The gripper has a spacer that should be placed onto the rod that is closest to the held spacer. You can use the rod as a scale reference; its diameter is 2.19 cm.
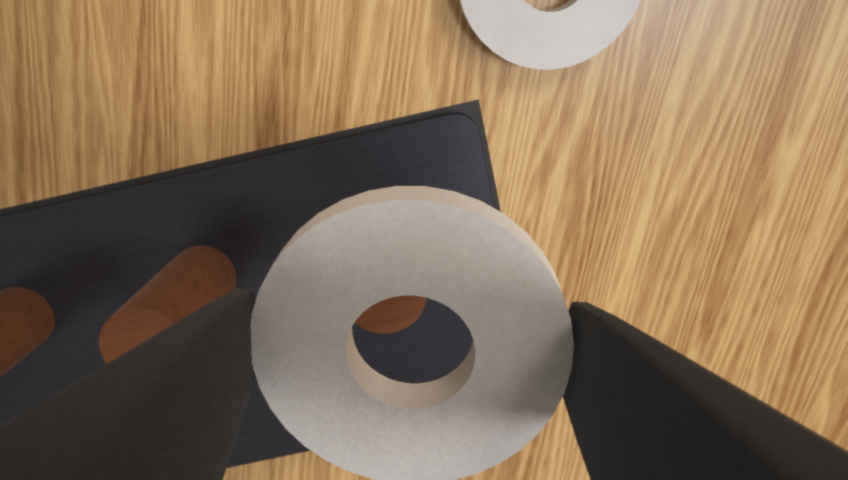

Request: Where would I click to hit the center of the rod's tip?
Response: (383, 293)
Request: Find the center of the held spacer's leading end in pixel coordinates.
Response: (412, 331)
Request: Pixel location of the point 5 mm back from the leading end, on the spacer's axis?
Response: (411, 344)
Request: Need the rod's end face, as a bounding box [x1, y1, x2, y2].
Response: [341, 253, 426, 333]
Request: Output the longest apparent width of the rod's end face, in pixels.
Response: 86 px
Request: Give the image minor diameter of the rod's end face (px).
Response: 80 px
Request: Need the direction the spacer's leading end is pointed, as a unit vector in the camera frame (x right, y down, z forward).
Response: [0.04, -0.36, 0.93]
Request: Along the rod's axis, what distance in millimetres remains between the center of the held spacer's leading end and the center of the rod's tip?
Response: 47.0 mm
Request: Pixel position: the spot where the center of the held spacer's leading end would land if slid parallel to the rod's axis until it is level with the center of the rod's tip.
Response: (412, 253)
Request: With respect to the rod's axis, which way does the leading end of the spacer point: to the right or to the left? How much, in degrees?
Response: Right, 3°
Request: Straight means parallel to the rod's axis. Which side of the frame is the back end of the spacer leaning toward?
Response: Left
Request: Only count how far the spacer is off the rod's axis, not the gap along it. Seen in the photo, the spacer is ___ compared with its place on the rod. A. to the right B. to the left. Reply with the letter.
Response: A
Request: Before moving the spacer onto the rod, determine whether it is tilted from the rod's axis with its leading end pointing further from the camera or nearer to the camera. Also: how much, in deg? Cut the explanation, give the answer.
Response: Nearer, 5°
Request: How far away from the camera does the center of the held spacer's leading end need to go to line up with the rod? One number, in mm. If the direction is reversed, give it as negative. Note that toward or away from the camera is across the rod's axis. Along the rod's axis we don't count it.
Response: 11.1
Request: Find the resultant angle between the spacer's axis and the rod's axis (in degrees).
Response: 6°
